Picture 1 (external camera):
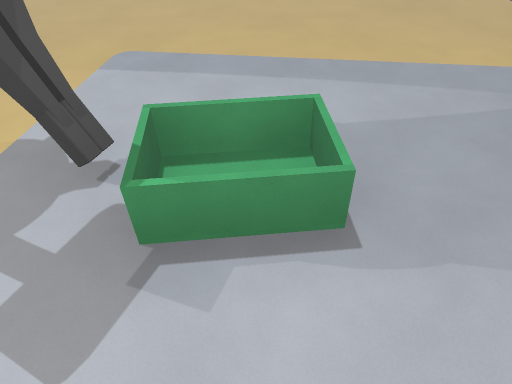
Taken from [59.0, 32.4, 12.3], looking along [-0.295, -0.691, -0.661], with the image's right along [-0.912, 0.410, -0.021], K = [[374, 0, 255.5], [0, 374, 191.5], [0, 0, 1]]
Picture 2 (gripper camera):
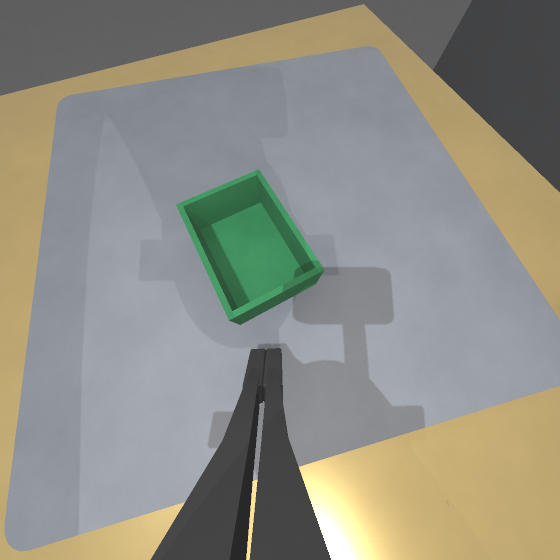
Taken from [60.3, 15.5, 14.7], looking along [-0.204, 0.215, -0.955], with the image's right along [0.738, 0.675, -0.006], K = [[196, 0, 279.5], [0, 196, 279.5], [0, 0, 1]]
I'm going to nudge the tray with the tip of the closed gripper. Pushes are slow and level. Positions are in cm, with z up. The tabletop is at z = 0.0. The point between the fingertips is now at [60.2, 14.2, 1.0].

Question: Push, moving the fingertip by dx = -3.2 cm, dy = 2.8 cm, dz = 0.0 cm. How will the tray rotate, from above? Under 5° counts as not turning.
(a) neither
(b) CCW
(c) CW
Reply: a
